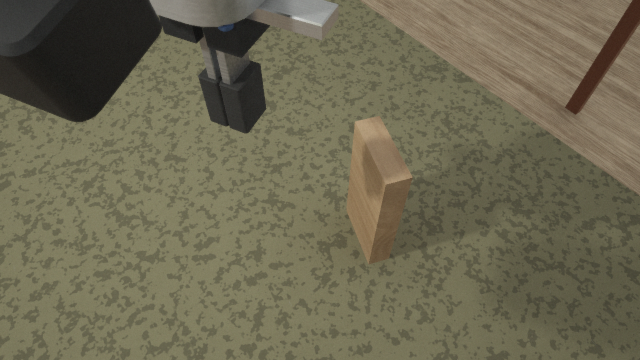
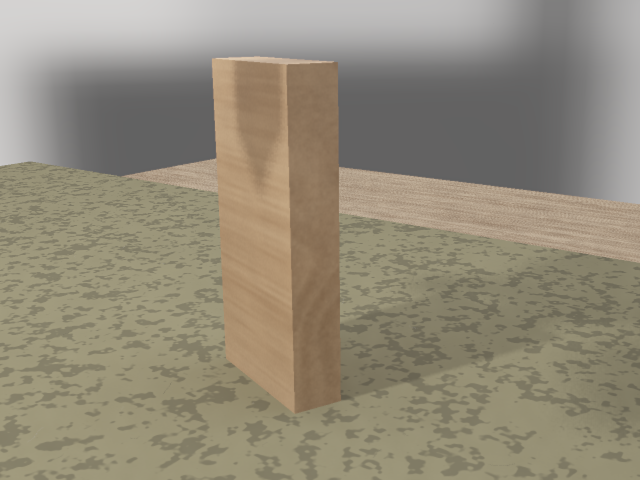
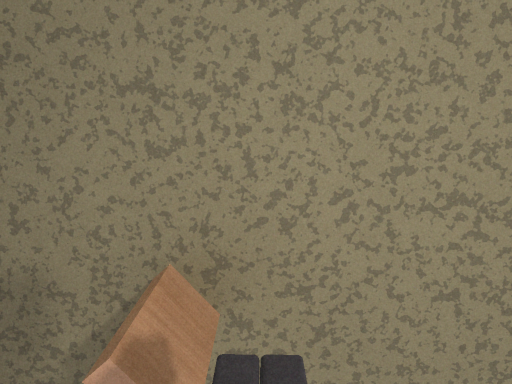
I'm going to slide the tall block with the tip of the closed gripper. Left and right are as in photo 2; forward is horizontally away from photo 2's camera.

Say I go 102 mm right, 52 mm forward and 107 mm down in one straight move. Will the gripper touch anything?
Yes
